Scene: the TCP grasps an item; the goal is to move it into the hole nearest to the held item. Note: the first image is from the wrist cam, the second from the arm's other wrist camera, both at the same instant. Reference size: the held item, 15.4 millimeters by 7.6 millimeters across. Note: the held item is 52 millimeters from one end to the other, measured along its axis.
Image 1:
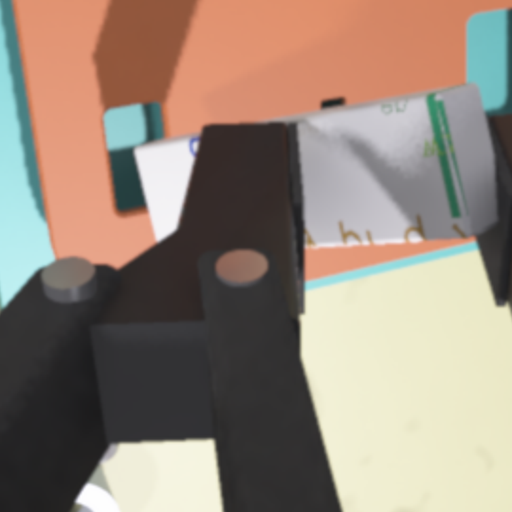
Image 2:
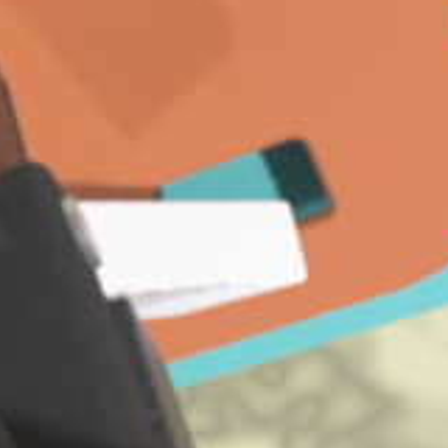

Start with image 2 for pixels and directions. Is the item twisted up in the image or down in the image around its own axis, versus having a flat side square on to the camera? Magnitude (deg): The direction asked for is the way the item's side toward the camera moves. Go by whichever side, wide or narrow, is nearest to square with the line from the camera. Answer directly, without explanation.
12° up
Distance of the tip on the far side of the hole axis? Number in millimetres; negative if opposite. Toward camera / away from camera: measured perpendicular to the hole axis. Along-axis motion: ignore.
-0.1
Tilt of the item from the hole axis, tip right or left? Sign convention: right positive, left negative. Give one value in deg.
30
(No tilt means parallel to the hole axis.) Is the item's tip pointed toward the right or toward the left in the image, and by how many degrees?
Toward the right, 30°
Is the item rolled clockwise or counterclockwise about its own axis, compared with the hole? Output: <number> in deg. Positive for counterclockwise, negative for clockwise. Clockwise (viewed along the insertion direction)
0
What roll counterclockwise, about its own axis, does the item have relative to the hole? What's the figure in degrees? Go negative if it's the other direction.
0
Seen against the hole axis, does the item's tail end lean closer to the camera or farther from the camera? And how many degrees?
13° closer
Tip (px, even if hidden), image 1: x=166, y=195
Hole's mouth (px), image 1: x=139, y=159
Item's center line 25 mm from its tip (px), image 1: x=292, y=180
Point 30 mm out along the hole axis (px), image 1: x=195, y=230
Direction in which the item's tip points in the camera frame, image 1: [-0.71, 0.10, 0.70]
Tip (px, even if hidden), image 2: x=229, y=259
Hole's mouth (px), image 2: x=240, y=202
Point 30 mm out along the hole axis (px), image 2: x=210, y=321
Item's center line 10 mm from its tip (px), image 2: x=171, y=262
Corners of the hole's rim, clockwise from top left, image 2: x=149, y=191, x=301, y=136, x=335, y=214, x=183, y=265
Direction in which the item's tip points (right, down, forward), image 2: [0.70, 0.00, 0.72]
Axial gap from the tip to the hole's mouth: 15.8 mm
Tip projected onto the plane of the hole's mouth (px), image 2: x=243, y=202
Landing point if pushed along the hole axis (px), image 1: x=139, y=161
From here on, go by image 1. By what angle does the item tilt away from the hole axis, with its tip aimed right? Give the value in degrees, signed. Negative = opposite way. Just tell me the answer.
-25
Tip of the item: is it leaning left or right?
Left.
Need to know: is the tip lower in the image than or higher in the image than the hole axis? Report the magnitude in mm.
0.3 mm lower
